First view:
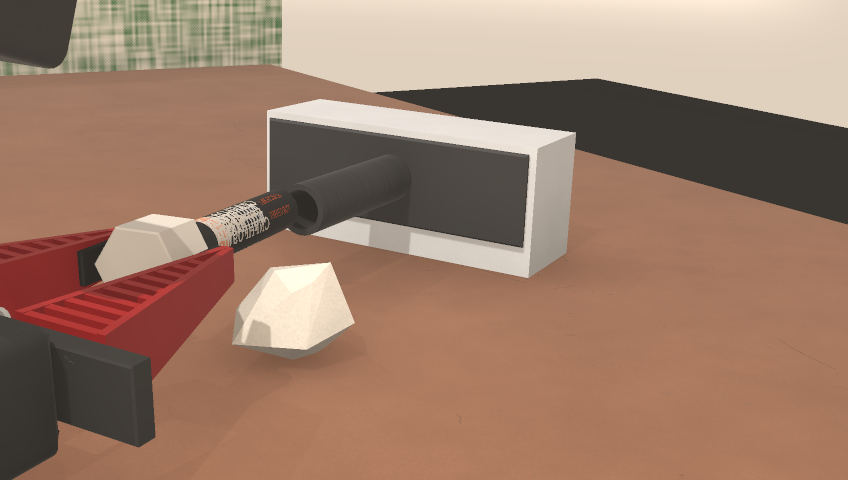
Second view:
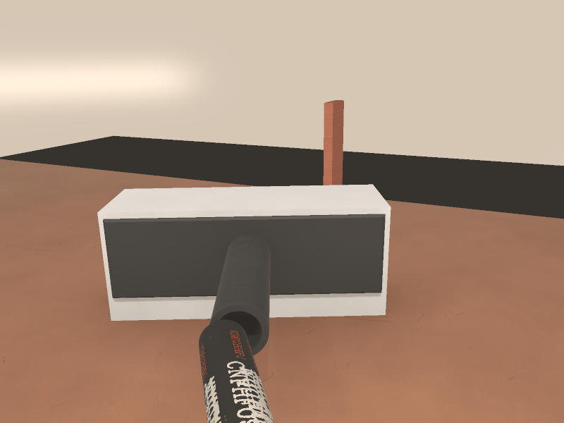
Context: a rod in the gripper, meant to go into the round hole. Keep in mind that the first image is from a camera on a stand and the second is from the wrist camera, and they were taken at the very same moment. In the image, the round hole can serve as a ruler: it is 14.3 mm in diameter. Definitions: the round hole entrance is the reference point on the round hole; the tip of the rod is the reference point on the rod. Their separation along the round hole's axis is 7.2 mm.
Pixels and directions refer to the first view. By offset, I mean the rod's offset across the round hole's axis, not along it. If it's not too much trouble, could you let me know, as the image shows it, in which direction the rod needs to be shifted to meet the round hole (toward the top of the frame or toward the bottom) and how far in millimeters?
Toward the bottom of the frame, 2.7 mm
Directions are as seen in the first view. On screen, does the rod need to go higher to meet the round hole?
No
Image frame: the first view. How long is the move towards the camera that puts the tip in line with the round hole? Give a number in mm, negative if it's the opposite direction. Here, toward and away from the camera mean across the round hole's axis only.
3.2
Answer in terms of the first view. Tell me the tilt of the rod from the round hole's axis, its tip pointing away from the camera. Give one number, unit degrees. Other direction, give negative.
12
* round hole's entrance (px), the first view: [300, 210]
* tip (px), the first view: [279, 209]
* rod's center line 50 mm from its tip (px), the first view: [210, 238]
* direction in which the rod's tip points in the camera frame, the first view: [0.29, -0.20, 0.94]
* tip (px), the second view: [223, 342]
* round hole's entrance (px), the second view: [238, 332]
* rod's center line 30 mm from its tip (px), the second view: [236, 403]
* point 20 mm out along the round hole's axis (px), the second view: [233, 371]
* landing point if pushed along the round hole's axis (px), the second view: [225, 329]
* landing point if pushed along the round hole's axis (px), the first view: [291, 205]
